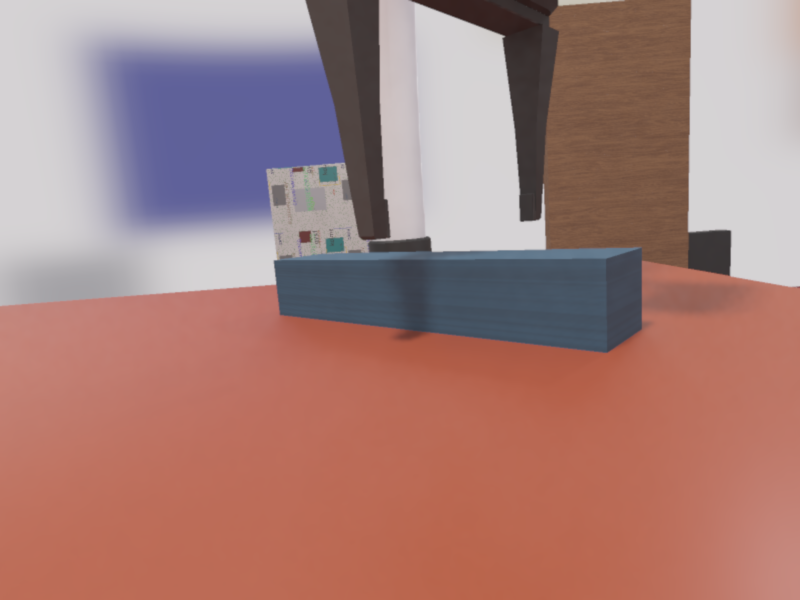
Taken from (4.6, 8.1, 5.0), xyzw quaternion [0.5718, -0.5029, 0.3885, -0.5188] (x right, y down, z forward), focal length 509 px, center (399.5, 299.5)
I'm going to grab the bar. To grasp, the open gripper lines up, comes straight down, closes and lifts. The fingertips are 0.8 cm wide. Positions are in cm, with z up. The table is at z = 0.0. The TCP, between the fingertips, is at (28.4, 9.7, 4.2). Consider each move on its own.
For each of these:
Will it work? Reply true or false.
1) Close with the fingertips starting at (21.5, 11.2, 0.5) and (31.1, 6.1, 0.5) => true
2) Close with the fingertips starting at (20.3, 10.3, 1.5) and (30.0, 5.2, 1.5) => true
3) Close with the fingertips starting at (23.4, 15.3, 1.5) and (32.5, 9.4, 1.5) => true
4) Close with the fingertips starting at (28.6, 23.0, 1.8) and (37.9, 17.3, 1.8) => false
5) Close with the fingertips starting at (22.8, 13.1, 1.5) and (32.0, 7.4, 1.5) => true
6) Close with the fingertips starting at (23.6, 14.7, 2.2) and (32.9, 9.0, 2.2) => true
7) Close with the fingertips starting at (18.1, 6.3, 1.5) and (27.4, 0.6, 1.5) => false
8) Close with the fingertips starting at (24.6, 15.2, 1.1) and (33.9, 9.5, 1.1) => true
